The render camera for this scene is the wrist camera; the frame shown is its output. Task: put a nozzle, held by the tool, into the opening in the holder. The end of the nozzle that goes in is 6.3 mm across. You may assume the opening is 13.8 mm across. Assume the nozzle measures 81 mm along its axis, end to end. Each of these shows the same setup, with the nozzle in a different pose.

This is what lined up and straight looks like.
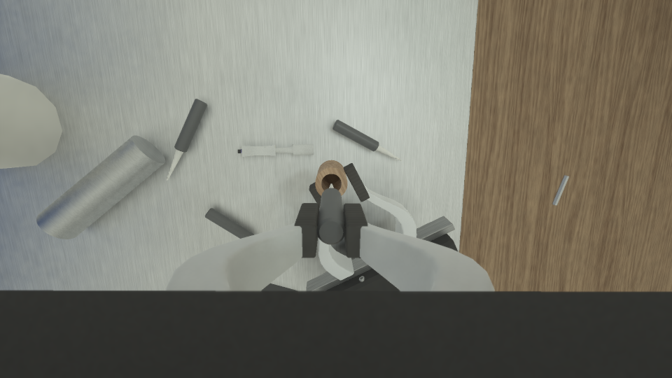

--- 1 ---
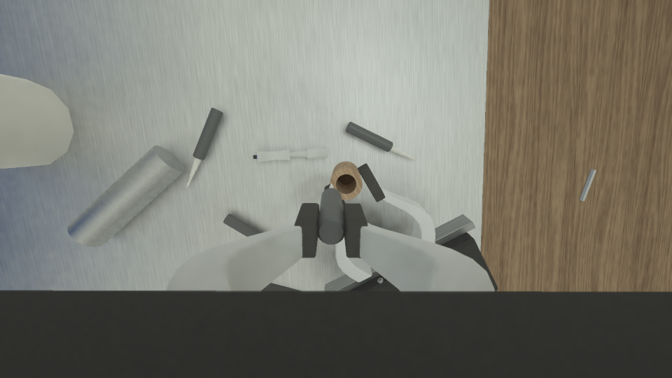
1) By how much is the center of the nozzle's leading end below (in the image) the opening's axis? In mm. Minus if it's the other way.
-0.1
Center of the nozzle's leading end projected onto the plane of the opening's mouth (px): (331, 183)

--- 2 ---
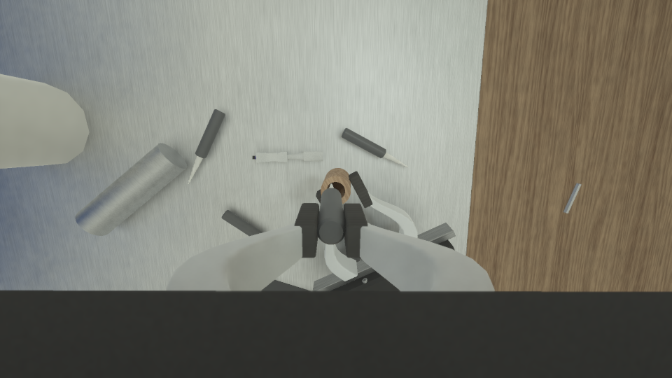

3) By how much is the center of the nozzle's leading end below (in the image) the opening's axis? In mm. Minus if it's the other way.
-8.3
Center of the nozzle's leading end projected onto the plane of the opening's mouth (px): (332, 180)

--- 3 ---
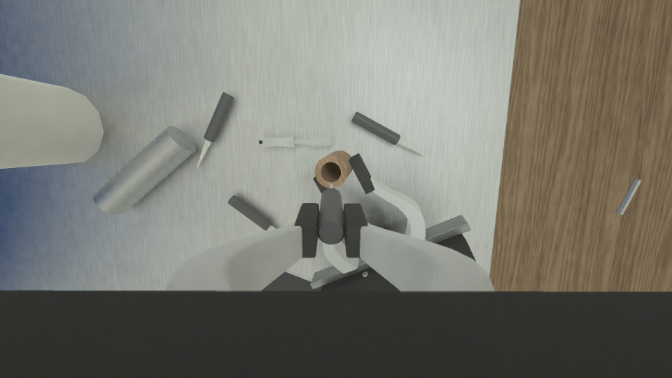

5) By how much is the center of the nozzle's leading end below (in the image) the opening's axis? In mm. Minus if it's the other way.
8.0
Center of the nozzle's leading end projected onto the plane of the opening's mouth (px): (331, 184)

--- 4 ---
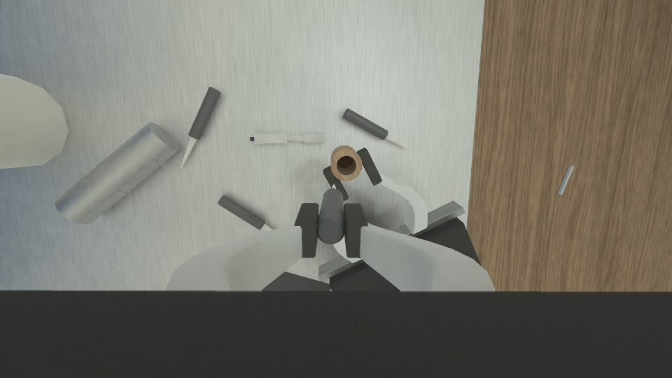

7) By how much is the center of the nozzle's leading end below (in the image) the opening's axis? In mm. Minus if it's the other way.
11.6
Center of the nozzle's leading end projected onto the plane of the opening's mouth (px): (333, 181)

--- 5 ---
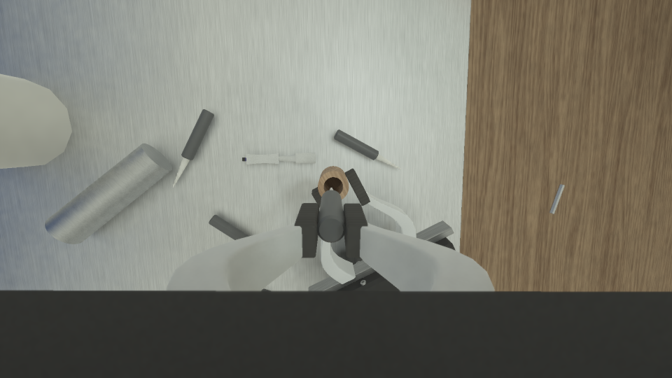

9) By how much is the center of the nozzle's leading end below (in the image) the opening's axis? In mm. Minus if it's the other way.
-0.5
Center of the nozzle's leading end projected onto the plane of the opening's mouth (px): (331, 186)

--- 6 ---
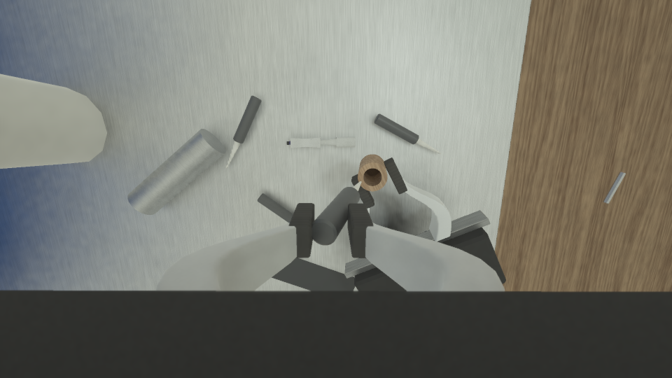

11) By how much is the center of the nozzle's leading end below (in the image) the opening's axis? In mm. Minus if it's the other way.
-3.0
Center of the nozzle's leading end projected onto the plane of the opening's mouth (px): (361, 173)

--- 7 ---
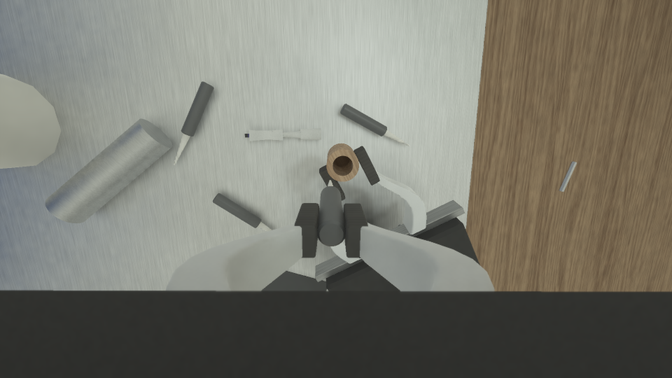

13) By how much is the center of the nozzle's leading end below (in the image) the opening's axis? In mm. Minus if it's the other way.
9.3
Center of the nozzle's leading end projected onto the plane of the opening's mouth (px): (330, 179)
